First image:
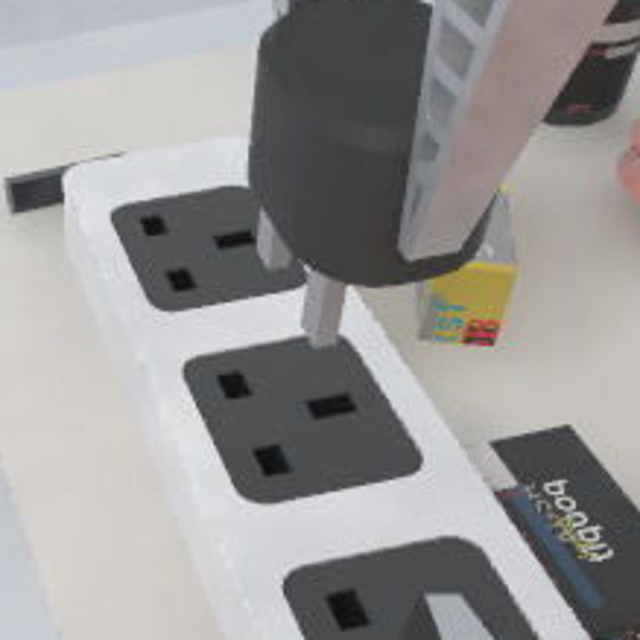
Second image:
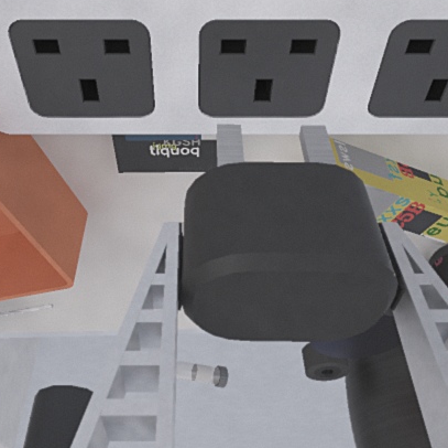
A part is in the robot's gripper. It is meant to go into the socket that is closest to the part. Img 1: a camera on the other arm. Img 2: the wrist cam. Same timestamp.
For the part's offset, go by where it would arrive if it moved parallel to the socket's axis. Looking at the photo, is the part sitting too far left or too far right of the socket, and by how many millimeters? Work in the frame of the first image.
Too far right, 5 mm
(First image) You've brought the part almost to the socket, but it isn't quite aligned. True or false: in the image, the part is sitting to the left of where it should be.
False
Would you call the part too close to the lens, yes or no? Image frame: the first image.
Yes
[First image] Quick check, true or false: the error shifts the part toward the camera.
True
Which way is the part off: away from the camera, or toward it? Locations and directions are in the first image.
toward
